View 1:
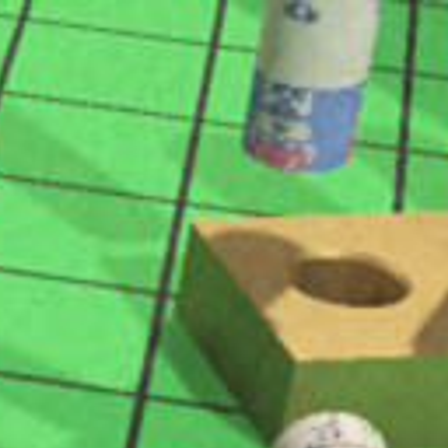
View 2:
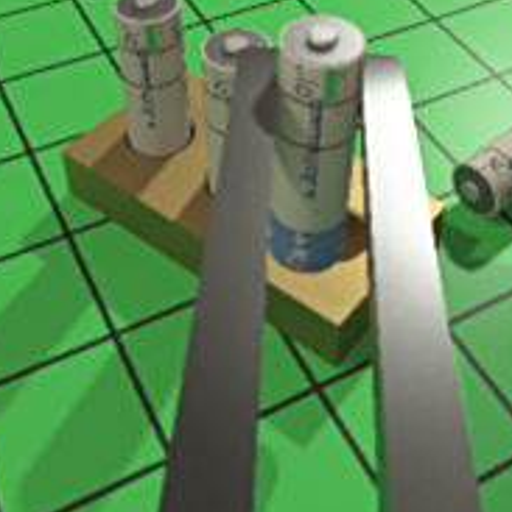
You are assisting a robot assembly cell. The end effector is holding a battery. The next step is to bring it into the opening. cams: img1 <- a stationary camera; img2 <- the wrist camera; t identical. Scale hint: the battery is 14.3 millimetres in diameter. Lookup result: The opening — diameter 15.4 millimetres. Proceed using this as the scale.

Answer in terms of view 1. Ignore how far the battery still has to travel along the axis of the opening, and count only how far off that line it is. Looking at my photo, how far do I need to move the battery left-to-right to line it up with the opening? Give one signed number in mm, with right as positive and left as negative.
+9.7 mm
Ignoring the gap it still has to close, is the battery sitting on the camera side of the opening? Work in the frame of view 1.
No
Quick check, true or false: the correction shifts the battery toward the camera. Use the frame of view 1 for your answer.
True
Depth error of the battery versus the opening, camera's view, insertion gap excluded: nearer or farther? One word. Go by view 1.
farther
